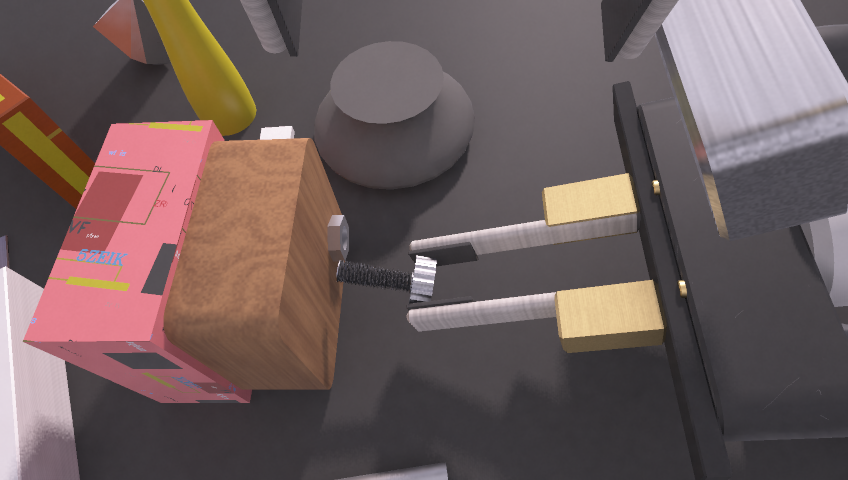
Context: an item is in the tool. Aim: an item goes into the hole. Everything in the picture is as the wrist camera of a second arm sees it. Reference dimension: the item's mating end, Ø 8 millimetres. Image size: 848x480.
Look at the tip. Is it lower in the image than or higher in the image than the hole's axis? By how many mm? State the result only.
11.8 mm lower
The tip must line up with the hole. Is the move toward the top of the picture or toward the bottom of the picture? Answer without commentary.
up
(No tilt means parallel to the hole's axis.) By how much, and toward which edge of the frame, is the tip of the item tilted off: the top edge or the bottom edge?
10° toward the top edge
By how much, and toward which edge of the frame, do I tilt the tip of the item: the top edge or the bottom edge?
10° toward the bottom edge
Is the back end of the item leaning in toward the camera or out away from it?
away
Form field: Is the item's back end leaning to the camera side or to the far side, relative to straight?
The back end leans 5° to the far side.
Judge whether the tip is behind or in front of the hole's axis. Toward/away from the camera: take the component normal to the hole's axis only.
in front
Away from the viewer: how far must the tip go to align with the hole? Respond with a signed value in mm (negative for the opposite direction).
15.4
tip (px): [337, 270]
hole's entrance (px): [344, 237]
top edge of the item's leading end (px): [339, 259]
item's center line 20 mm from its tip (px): [395, 280]
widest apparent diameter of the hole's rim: 24 px
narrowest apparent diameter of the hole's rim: 5 px
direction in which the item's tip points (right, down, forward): [-0.99, -0.16, -0.02]
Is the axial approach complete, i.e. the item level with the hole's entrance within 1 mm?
yes
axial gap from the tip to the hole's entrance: 0.9 mm
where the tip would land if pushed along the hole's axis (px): [335, 270]
